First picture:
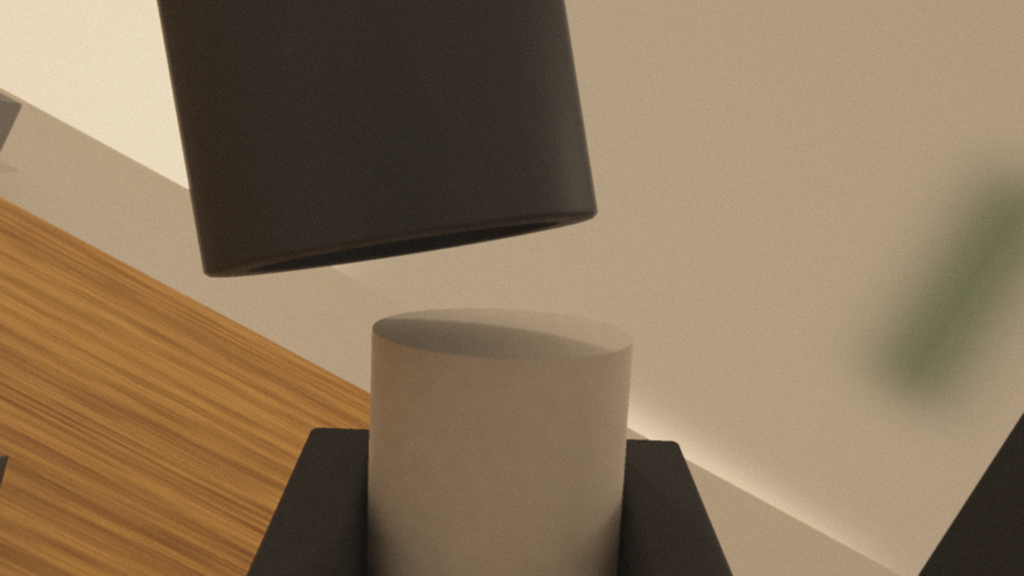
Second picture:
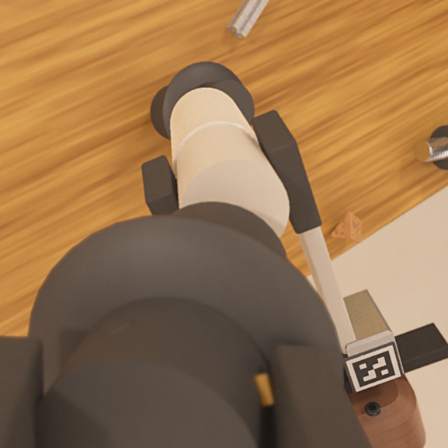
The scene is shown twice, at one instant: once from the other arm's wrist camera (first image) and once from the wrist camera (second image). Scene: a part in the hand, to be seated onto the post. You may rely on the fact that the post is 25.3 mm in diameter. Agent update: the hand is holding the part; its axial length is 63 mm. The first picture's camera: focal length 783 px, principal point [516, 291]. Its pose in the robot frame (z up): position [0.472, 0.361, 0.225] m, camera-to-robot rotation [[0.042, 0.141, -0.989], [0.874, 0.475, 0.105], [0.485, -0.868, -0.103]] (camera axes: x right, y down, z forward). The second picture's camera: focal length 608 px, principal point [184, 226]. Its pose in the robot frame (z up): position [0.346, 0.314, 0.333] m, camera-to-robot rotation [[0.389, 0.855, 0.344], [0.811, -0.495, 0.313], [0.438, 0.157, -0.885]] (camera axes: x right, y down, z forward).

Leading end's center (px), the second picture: [215, 271]

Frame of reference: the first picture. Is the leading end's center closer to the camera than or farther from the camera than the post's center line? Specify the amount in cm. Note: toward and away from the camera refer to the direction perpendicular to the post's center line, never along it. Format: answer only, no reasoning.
0.78 cm closer
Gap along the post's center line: 0.84 cm

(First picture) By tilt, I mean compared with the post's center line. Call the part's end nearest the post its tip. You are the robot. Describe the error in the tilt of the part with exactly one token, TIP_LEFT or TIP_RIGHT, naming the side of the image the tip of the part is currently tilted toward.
TIP_RIGHT

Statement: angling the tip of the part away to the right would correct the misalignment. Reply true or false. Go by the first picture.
false
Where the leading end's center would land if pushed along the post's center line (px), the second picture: [212, 256]
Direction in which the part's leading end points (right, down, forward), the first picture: [0.16, 0.99, 0.03]
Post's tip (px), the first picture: [503, 329]

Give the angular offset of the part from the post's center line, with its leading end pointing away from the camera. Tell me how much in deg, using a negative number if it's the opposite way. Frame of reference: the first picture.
-7

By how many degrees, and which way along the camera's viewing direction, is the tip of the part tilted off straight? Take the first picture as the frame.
7° toward the camera
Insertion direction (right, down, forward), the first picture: [-0.05, 0.99, 0.14]
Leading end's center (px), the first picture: [408, 247]
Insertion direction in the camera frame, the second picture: [-0.03, -0.36, 0.93]
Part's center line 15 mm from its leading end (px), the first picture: [379, 74]
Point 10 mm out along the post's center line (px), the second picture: [239, 228]
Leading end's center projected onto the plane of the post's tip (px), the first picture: [405, 343]

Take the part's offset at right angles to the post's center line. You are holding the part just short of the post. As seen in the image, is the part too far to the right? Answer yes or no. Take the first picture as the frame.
No

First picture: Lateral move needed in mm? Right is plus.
9.0 mm
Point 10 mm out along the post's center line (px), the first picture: [508, 227]
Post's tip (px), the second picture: [234, 212]
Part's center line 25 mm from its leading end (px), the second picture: [195, 323]
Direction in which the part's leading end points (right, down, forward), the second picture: [0.20, -0.33, 0.92]

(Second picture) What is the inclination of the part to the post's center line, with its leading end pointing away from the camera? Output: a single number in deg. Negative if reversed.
5

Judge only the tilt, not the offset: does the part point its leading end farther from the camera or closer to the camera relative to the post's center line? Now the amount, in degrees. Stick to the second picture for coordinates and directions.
5° farther
